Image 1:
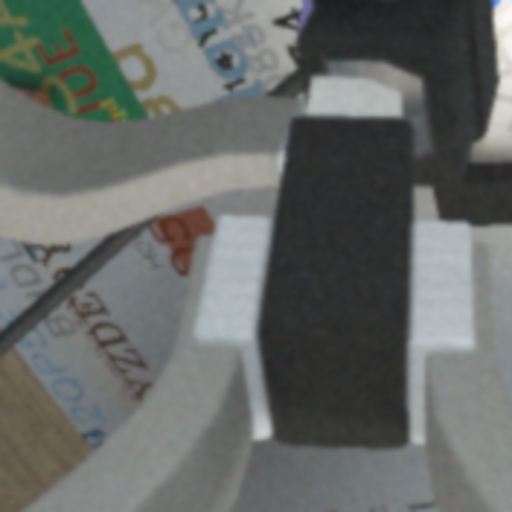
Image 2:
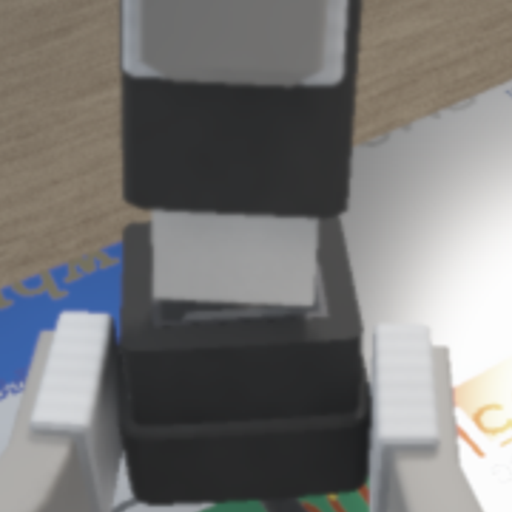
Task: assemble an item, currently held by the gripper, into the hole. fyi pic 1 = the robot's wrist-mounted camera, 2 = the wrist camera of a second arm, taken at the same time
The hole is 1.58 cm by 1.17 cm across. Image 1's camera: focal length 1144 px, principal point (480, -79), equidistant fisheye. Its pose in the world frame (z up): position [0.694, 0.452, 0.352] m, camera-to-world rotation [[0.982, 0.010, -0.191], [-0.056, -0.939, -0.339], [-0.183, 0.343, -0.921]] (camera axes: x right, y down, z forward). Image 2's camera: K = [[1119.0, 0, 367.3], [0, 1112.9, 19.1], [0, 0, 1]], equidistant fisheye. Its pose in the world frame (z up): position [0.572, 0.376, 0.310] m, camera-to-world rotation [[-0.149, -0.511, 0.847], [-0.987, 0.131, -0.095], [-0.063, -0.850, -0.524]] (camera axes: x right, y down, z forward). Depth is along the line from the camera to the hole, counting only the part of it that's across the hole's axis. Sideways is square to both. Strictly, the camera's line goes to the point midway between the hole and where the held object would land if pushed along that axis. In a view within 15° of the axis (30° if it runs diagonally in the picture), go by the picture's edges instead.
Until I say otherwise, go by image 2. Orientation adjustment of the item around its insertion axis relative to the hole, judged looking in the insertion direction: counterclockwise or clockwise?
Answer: counterclockwise
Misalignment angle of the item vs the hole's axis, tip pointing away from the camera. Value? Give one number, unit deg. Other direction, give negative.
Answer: -10.5
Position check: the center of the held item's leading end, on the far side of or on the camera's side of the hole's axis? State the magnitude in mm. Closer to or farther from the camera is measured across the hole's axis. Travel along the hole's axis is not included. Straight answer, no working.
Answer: 2.2 mm to the camera's side
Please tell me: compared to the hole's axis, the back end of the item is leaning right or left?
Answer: Right
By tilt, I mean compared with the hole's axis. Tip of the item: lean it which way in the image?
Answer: Right
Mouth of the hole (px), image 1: (380, 113)
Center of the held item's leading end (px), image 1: (358, 124)
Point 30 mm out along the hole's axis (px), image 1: (317, 276)
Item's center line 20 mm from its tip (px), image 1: (348, 236)
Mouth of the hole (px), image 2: (236, 277)
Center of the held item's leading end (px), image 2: (236, 273)
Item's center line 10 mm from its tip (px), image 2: (238, 184)
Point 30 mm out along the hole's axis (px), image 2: (227, 22)
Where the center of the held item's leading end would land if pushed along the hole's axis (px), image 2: (237, 292)
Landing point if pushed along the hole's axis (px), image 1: (363, 112)
